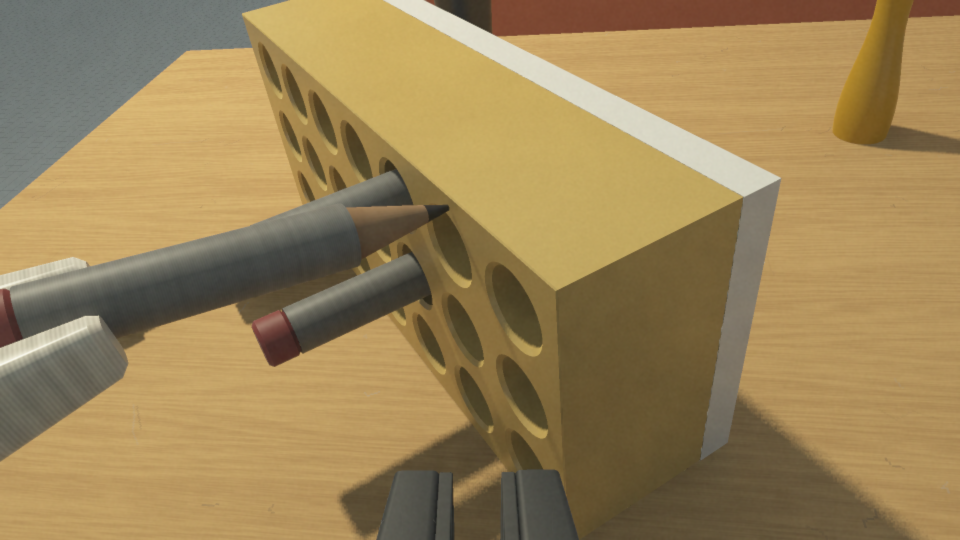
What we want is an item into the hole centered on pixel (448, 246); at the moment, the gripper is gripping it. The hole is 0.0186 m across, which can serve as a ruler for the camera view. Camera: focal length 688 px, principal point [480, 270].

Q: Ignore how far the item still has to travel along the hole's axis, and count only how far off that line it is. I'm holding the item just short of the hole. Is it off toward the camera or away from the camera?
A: It's off toward the camera.
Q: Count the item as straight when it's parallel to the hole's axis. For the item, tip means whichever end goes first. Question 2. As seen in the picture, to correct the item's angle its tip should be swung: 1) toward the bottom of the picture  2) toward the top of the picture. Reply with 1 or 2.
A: 2
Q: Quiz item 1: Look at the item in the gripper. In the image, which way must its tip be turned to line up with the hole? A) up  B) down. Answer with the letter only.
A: A
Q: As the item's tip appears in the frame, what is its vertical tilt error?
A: Tip tilted down
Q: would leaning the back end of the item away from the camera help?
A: yes
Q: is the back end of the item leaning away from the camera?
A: no
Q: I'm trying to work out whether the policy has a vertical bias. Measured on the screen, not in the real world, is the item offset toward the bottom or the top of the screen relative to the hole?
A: Top
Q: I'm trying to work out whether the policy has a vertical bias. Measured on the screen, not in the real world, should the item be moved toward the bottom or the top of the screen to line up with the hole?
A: Bottom
